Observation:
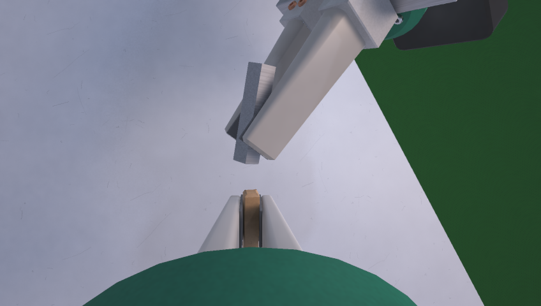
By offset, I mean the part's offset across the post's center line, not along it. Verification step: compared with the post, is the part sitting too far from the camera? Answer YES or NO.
YES

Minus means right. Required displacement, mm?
-2.2 mm

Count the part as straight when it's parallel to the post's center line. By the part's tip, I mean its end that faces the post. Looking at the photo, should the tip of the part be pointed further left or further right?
It should be pointed further right.

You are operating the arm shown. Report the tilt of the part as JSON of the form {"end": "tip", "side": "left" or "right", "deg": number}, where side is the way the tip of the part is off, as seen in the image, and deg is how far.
{"end": "tip", "side": "left", "deg": 9}
